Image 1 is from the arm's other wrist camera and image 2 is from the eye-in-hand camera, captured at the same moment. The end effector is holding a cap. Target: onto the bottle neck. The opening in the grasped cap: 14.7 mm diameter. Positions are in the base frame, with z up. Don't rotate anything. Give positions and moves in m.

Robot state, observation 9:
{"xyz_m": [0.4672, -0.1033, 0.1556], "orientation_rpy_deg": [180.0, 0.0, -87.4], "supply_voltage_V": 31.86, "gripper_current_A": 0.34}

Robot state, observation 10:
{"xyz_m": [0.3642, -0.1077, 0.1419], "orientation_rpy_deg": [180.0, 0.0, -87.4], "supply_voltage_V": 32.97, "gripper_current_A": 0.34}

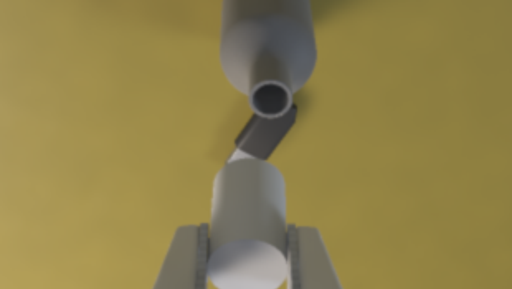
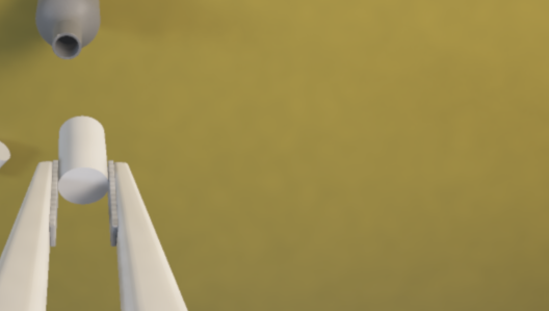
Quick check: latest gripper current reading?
0.34 A

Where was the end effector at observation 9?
[0.4672, -0.1033, 0.1556]

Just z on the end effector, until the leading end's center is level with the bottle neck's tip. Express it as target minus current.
[0.0000, 0.0000, -0.0562]
